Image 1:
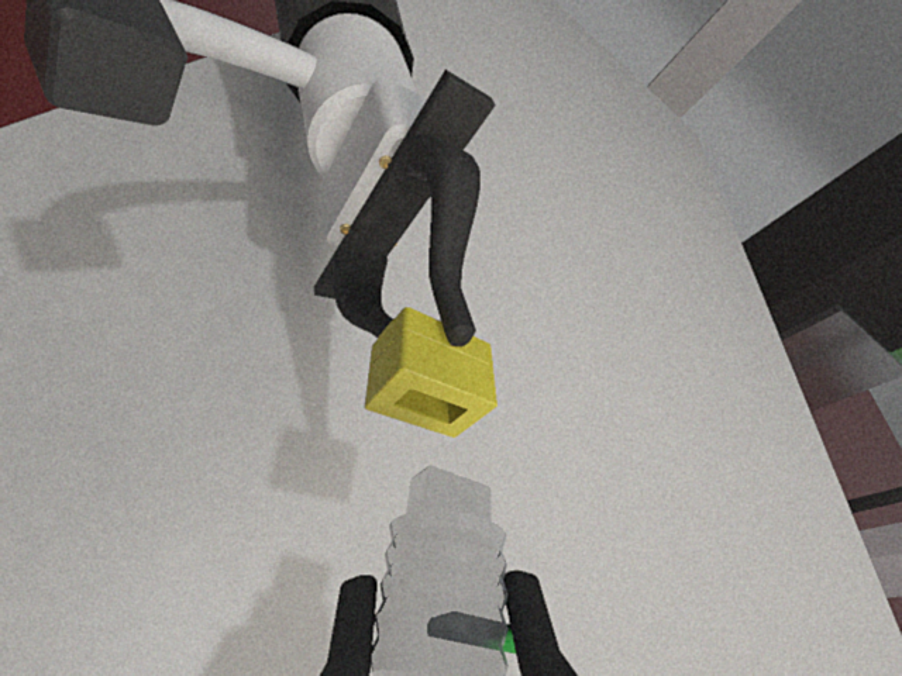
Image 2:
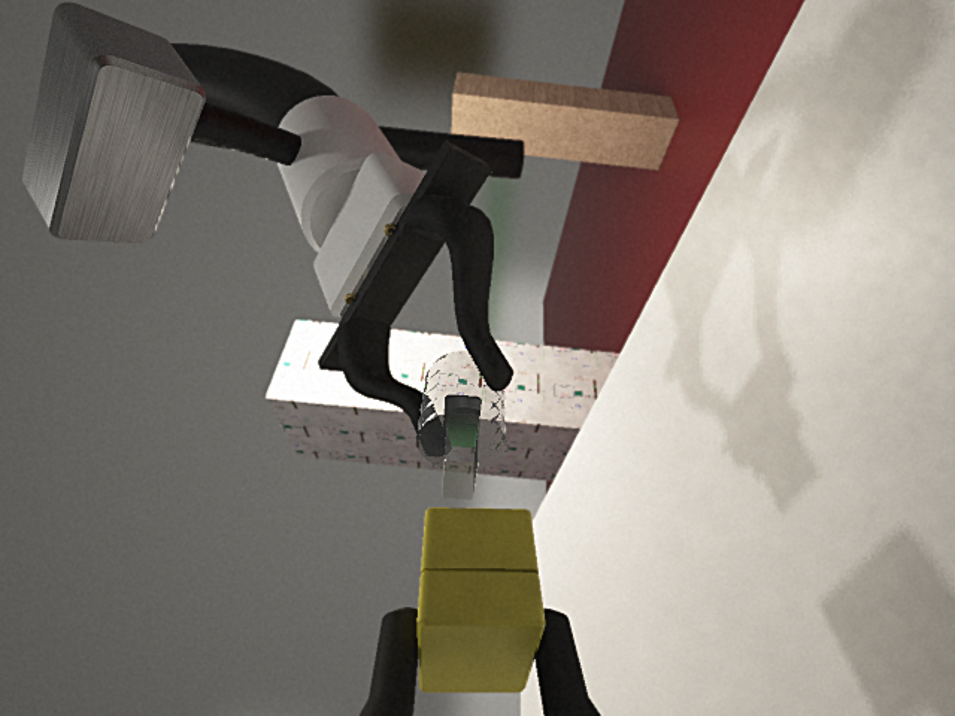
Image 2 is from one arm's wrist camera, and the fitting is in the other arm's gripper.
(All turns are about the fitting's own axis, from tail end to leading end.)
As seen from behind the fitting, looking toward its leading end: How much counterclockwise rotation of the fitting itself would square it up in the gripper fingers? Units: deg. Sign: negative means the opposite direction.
29
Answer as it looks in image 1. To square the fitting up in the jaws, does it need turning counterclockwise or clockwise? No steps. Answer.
counterclockwise
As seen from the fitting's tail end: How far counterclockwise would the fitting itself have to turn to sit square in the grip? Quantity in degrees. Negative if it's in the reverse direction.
29
